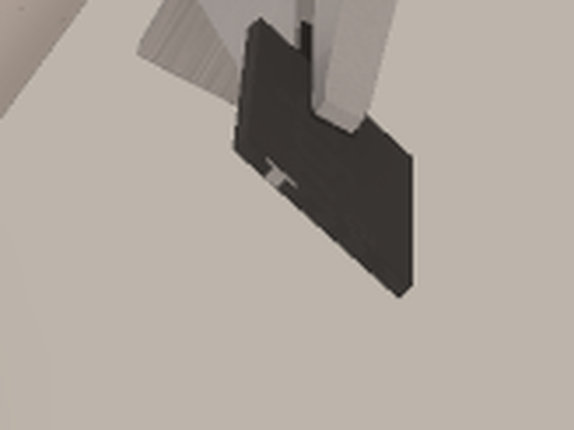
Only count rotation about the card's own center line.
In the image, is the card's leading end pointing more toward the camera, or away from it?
toward
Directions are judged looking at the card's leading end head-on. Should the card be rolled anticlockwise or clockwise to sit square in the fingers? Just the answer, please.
anticlockwise
